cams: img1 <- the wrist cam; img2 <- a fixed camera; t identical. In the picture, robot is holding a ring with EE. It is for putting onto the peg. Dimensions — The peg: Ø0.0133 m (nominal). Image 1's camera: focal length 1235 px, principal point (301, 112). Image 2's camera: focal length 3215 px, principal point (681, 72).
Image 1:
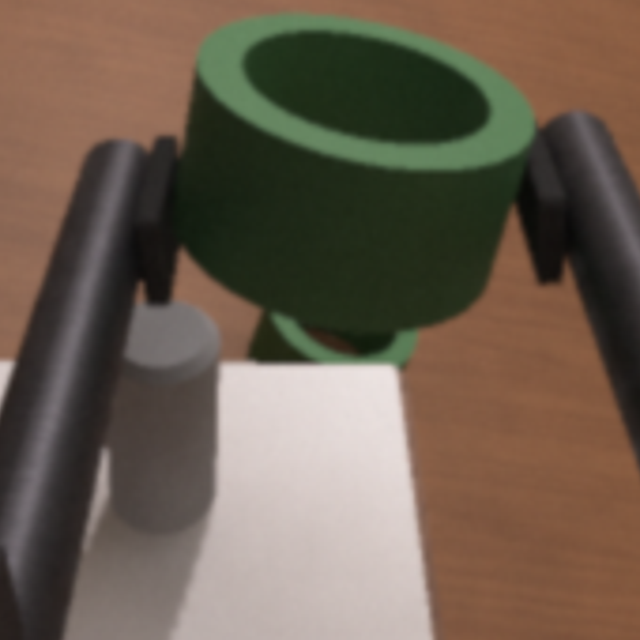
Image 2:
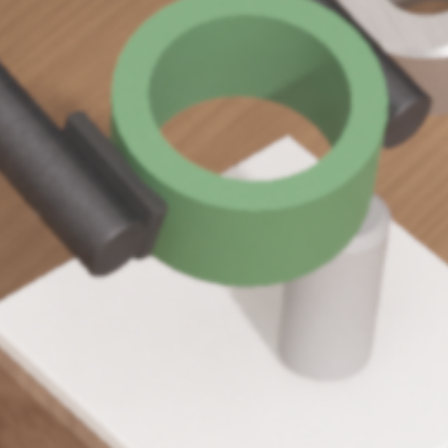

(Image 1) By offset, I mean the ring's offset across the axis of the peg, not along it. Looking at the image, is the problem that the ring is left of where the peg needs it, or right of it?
It's right of it.
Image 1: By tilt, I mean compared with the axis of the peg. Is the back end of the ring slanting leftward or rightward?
It slants rightward.
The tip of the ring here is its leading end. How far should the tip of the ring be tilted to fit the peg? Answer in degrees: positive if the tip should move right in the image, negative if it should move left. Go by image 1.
+8°
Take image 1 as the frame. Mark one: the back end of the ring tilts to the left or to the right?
right
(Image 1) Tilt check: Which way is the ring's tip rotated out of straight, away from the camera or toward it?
The tip is rotated 8° toward the camera.
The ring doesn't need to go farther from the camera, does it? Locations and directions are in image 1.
Yes, it does.
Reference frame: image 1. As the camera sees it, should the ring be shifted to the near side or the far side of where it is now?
the far side
